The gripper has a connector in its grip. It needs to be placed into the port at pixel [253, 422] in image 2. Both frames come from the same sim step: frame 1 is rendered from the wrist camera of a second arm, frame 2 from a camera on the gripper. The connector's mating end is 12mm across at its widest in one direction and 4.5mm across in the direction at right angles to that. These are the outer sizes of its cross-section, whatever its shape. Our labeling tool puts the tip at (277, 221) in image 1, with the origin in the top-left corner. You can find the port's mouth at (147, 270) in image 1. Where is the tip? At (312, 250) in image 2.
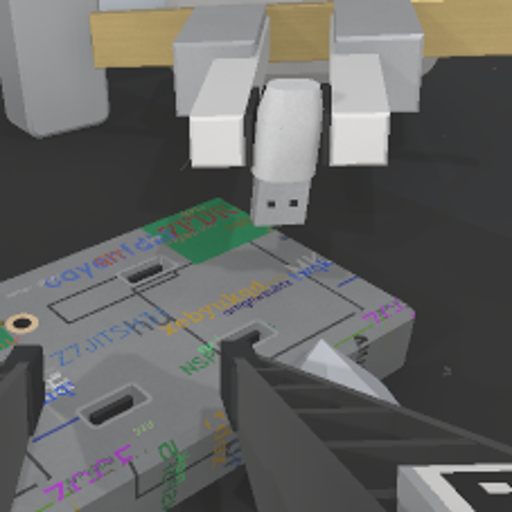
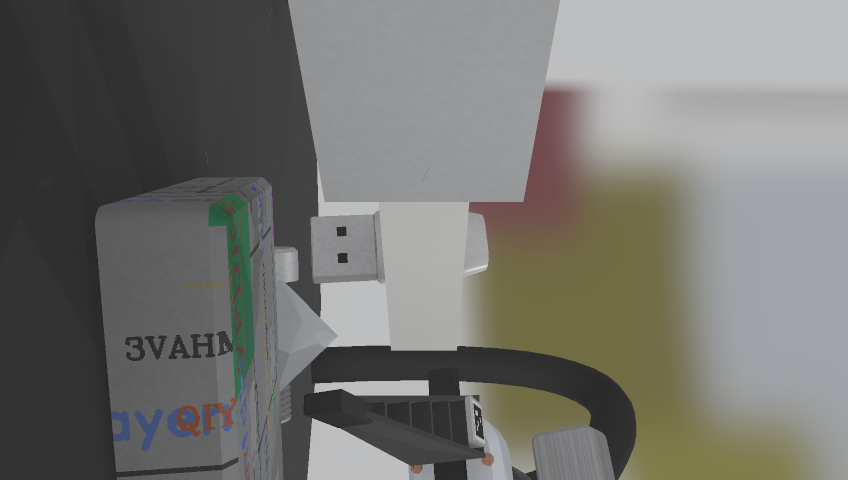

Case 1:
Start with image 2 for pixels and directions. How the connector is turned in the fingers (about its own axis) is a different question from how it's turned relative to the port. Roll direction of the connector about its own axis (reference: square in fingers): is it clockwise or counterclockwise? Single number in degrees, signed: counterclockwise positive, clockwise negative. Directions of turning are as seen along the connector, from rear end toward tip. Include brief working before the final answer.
Across its tip, its midline runs from (311, 220) to (312, 280)
Square in the fingers, that would run from (311, 226) to (312, 276)
So it's rolled about 18° counterclockwise
So: 18
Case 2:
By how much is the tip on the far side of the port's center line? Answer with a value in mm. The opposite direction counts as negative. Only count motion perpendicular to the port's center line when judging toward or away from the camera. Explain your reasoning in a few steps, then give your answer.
Image 2: tip at (312, 250), port at (253, 422)
Image 1: tip at (277, 221), port at (147, 270)
Let g be the gap along the axis, d the offset away from image 2's camera, and s the offset downward in image 2
s ≈ -30.2 mm
In image 2 it looks 10.2 mm out along the axis: 0.99 g + 0.13 d + 0.02 s = 10.2
In image 1 it looks 11.9 mm out along the axis: 0.84 g - 0.51 d - 0.2 s = 11.9
Solving: g = 10.2 mm, d = 5.3 mm
So: 5.3
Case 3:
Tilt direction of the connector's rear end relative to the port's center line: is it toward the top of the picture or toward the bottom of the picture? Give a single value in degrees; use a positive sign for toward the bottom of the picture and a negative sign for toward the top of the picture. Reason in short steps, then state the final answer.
Tip at (312, 250)
30 mm back along its center line: (468, 242)
If it were straight, that would be at (467, 246)
The difference has a component of 3.1 px toward the top of the picture
At about 5.09 px/mm, that's 3.1 / 5.09 = 0.6 mm
Its rear end leans asin(0.6 / 30) = 1° that way, so its tip points toward the bottom of the picture
So: -1
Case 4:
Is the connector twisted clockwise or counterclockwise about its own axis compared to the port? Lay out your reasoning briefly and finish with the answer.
Across its tip, its midline runs from (311, 220) to (312, 280)
Matched to the port, that would run from (310, 218) to (313, 281)
So it's rolled about 30° clockwise
So: Clockwise
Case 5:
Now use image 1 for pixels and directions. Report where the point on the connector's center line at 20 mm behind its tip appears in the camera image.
(286, 141)
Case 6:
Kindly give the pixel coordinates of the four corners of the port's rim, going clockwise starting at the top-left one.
(118, 274), (161, 256), (175, 266), (132, 284)
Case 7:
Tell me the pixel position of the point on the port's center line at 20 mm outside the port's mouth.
(148, 194)
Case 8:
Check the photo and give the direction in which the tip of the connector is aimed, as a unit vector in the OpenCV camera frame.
[-0.02, 0.82, 0.57]
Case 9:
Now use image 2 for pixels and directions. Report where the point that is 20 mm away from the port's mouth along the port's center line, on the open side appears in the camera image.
(370, 415)
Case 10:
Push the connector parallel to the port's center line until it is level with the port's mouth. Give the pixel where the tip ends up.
(256, 251)
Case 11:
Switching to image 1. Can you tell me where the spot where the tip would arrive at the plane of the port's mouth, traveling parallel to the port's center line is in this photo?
(272, 257)
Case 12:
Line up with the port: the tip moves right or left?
Left
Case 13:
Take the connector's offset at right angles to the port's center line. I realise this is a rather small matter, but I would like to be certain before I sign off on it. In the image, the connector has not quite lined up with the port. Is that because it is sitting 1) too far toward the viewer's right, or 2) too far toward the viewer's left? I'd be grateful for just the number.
1
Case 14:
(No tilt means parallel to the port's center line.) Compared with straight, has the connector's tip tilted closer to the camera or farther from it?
Closer to the camera.
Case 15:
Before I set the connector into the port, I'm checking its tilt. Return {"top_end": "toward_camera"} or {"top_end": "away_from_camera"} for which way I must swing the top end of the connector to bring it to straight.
{"top_end": "toward_camera"}
